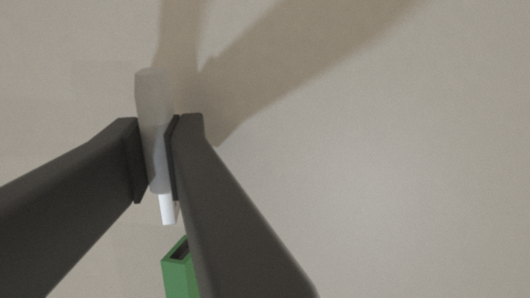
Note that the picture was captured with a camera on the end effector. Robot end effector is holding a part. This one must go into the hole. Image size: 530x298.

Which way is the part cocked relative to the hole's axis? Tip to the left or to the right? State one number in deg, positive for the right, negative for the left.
0

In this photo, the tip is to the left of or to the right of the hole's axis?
left

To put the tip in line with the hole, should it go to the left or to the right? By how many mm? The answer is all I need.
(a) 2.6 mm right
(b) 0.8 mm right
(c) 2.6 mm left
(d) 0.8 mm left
a

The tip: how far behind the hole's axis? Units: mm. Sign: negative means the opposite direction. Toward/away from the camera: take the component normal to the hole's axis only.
-2.3

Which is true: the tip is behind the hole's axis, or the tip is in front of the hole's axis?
in front

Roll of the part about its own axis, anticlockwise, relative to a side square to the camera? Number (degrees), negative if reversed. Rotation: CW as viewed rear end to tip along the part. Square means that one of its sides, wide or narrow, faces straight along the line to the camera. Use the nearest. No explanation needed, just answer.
-12

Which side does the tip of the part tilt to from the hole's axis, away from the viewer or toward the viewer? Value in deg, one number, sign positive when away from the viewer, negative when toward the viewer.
1

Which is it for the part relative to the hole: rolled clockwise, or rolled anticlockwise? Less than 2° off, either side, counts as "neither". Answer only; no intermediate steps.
anticlockwise

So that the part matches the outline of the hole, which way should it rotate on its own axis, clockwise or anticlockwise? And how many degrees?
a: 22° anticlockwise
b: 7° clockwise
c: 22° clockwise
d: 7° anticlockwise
c
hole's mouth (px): (184, 248)
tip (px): (172, 215)
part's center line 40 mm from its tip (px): (154, 98)
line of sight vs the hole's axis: 57°
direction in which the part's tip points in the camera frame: [0.05, 0.93, 0.35]
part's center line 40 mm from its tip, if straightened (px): (155, 97)
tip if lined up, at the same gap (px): (179, 211)
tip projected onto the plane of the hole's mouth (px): (177, 253)
